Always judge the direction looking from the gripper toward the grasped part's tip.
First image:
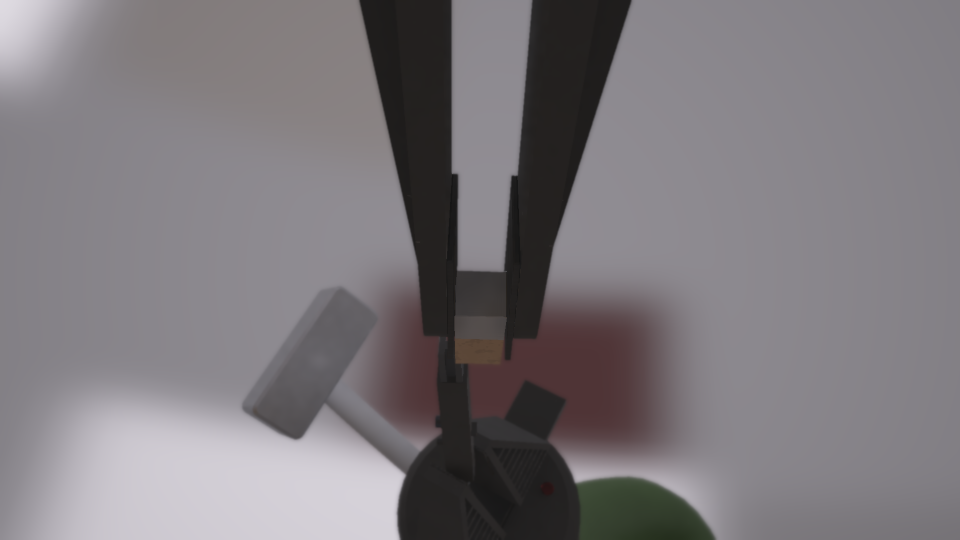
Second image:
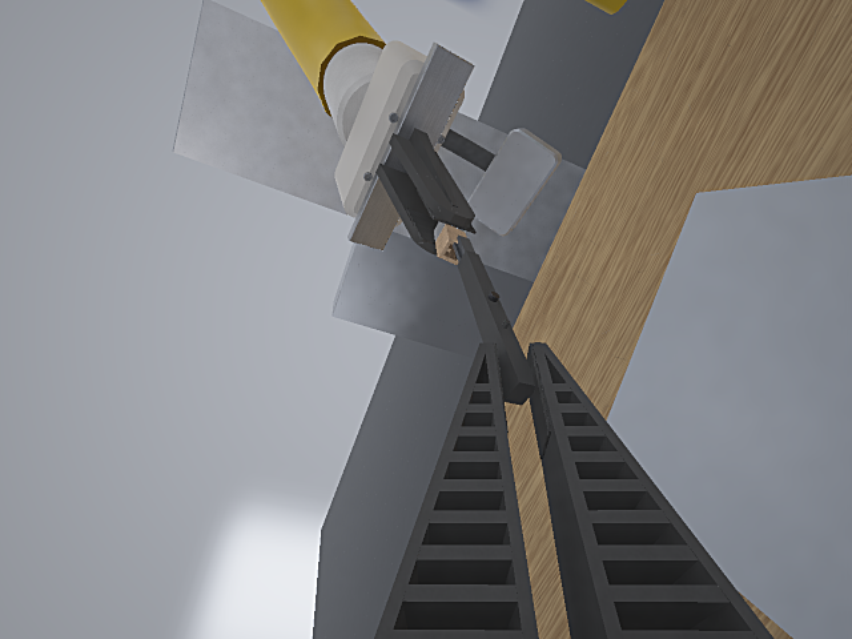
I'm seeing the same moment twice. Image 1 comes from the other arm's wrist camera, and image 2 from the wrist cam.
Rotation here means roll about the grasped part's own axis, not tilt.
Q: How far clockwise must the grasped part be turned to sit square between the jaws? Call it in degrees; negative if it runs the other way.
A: -27
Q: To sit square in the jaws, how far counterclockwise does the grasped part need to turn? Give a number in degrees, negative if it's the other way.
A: +27
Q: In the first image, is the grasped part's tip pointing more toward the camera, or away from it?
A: Toward
